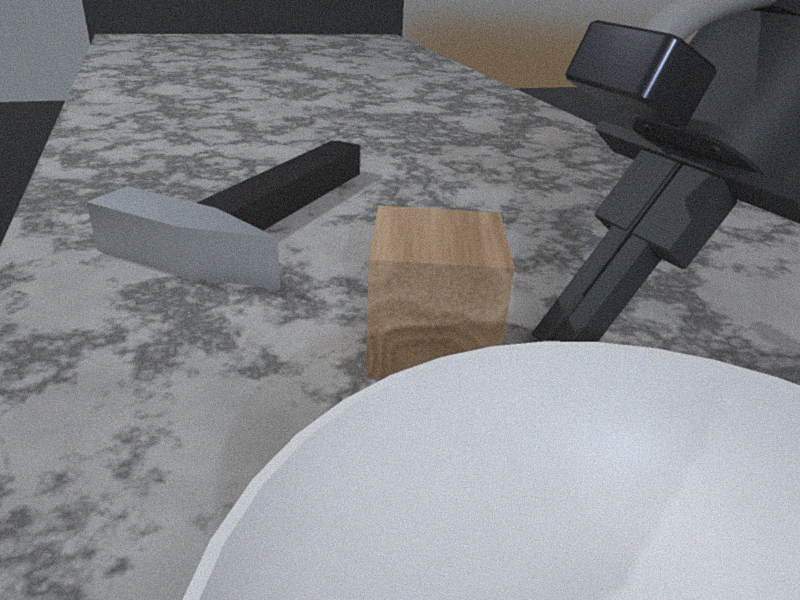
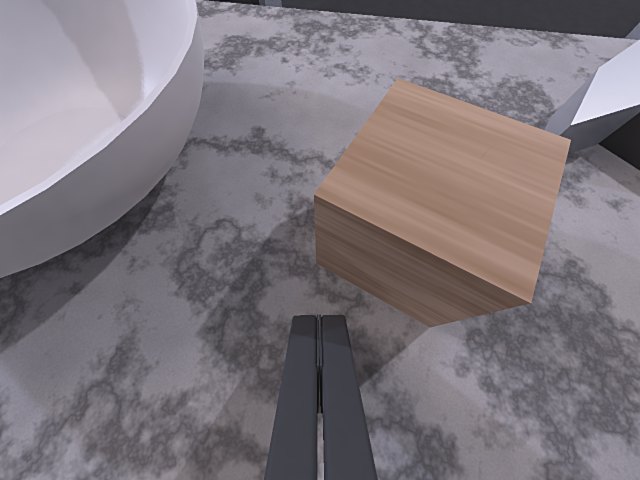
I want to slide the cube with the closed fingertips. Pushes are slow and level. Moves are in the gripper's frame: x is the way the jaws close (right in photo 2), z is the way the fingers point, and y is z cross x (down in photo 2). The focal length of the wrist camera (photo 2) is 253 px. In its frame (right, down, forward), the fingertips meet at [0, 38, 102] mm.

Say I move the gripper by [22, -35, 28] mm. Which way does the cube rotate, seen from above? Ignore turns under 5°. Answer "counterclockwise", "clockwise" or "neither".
clockwise
